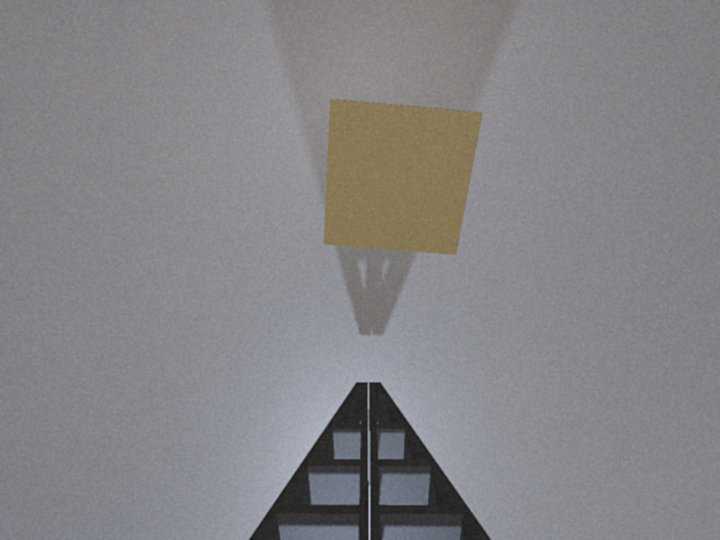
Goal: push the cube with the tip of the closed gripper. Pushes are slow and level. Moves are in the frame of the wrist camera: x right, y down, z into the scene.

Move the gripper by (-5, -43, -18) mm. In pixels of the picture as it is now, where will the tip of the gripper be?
(346, 212)

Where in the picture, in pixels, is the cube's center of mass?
(393, 171)

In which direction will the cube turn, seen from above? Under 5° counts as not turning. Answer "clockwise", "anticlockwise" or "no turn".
clockwise
